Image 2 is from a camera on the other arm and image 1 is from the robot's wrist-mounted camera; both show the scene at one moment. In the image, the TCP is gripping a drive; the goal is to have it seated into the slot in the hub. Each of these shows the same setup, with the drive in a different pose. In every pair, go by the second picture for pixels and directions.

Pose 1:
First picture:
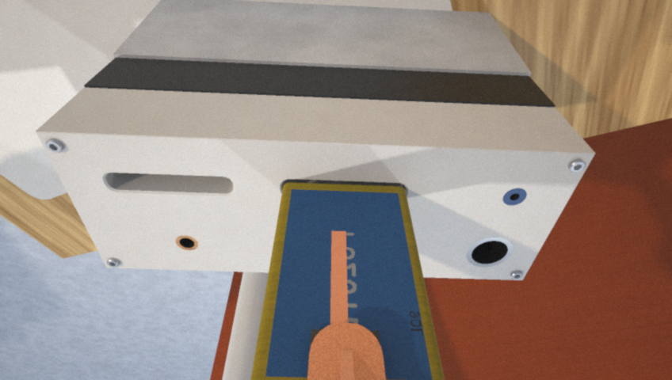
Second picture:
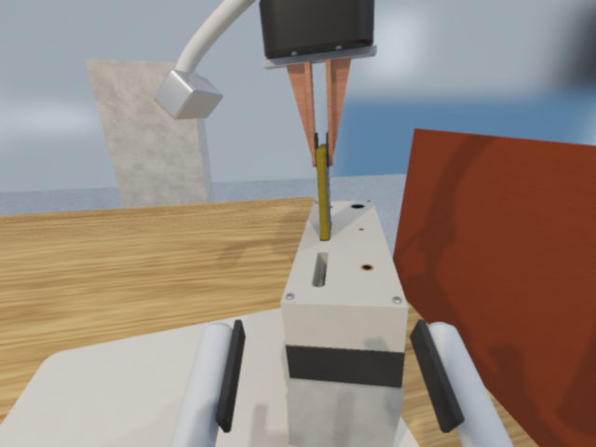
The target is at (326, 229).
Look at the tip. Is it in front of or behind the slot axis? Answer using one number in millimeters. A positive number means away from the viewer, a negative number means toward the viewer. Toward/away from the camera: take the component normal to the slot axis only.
0
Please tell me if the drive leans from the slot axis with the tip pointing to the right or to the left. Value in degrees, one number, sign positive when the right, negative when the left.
0
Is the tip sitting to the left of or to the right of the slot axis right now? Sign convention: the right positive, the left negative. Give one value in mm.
0
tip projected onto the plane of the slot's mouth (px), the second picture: (326, 229)
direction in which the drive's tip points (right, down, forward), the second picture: [0.08, 0.92, 0.38]
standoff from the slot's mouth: 0 mm

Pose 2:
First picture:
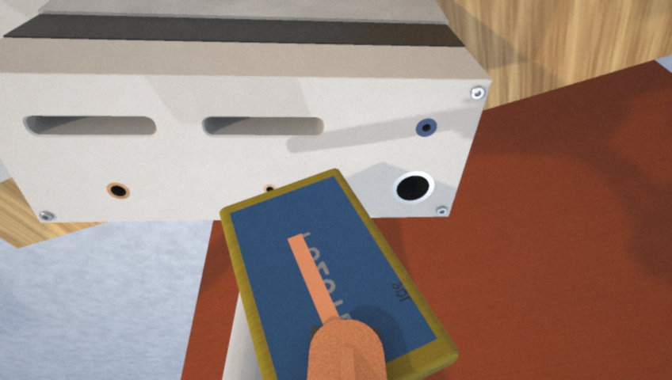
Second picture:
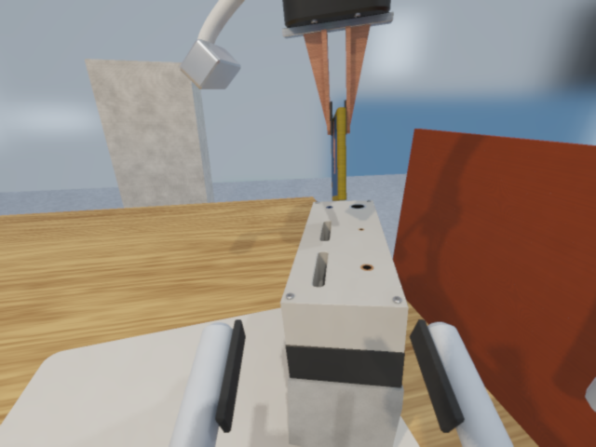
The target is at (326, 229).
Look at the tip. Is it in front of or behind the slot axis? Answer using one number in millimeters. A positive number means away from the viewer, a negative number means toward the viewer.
7
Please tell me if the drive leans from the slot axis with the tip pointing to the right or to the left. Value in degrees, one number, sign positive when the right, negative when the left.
-1
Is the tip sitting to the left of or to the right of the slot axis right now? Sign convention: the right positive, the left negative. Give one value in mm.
14
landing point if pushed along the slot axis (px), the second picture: (339, 226)
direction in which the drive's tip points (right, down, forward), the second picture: [0.02, 1.00, 0.07]
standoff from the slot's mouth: 29 mm

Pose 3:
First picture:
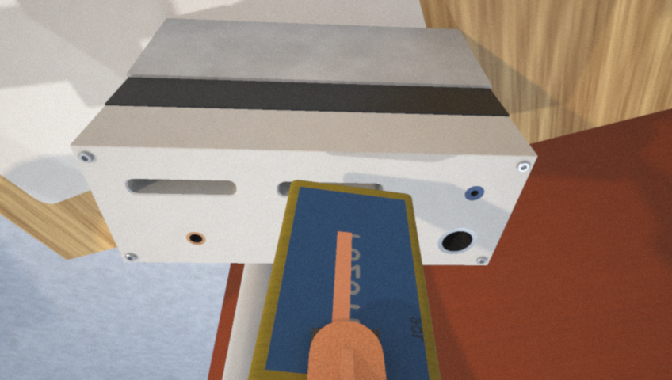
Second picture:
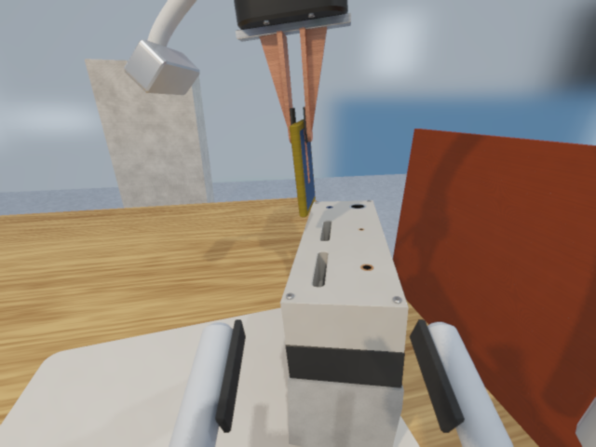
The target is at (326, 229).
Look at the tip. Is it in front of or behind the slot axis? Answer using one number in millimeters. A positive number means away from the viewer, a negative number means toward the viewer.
9
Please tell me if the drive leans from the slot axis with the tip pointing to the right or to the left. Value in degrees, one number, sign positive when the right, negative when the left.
1
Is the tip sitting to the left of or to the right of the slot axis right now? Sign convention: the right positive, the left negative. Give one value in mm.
-17
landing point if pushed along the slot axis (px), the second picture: (309, 227)
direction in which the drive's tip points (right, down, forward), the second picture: [0.11, 0.89, 0.44]
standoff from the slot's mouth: 23 mm

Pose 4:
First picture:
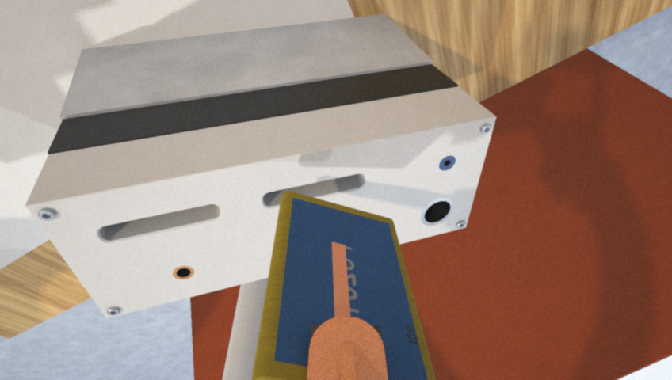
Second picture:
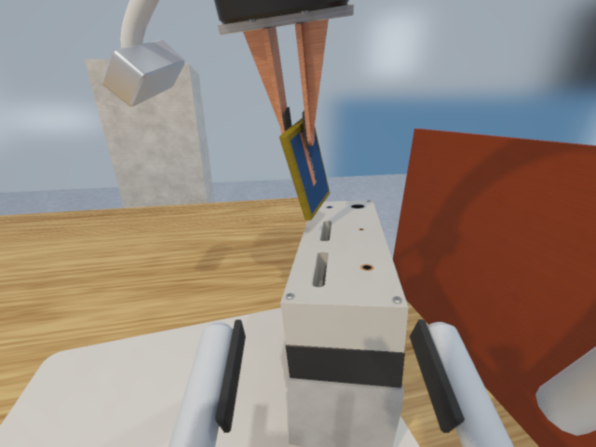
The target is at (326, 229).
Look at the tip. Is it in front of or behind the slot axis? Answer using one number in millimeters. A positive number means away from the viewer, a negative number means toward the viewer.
4
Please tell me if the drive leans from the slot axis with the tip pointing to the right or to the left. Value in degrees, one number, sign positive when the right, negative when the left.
10
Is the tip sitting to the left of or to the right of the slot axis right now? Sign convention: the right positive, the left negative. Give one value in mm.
-7
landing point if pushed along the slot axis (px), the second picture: (319, 228)
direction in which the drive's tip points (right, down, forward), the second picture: [0.26, 0.78, 0.57]
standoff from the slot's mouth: 25 mm

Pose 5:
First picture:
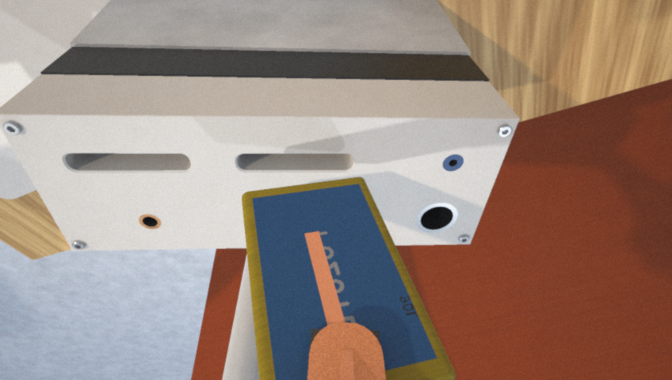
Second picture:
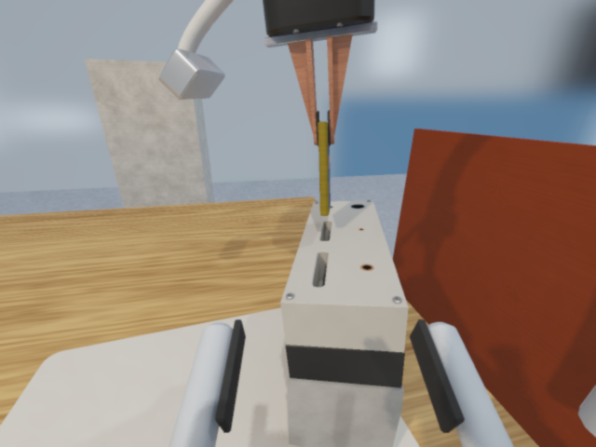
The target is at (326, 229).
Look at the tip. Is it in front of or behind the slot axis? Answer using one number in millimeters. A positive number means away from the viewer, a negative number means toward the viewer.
4
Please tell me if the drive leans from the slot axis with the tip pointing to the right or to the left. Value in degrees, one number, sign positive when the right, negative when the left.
-1
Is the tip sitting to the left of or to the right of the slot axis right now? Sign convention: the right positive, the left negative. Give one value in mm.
0
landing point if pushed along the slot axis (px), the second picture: (326, 228)
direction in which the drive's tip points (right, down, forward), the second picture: [0.04, 0.98, 0.21]
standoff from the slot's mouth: 19 mm
